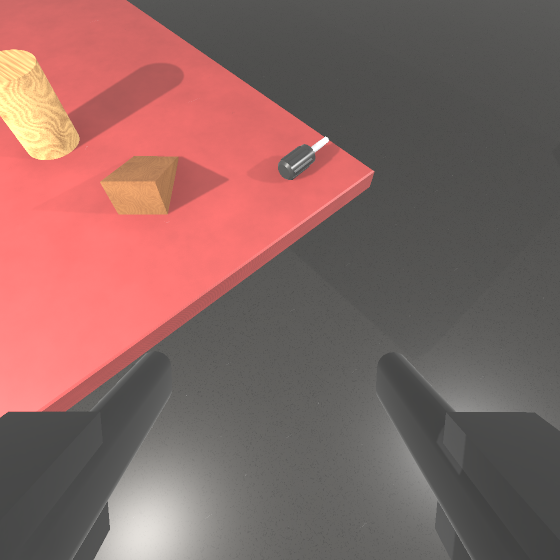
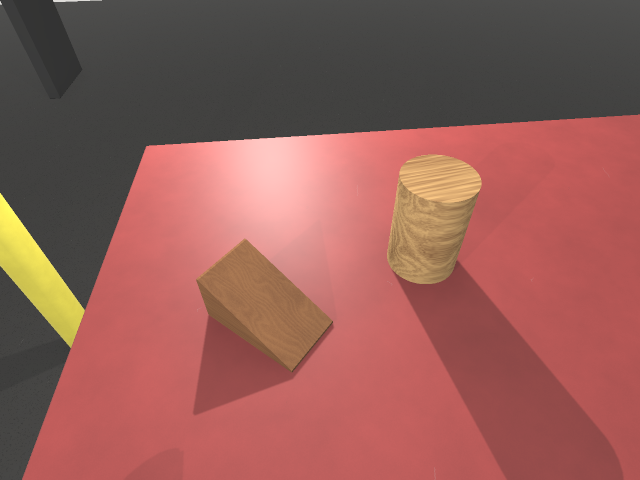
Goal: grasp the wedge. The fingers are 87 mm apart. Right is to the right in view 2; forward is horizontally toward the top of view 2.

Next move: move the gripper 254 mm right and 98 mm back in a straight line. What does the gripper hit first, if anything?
Nothing
